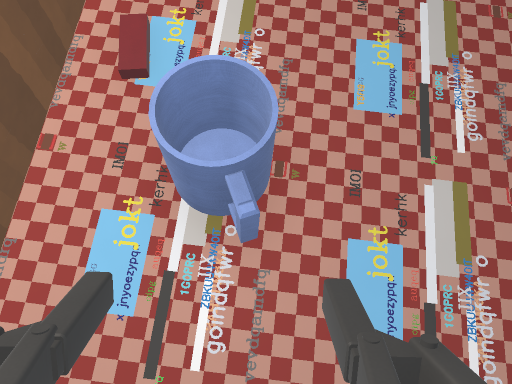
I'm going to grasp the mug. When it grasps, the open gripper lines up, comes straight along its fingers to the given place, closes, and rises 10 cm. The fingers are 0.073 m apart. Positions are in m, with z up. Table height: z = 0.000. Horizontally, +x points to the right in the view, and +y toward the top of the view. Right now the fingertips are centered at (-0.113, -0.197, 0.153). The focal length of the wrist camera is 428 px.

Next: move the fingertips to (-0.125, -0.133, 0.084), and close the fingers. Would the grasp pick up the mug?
No.

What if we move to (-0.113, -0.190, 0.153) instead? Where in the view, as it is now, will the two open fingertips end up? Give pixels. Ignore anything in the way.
(115, 268) and (321, 274)

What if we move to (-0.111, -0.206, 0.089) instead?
(153, 326) and (306, 330)
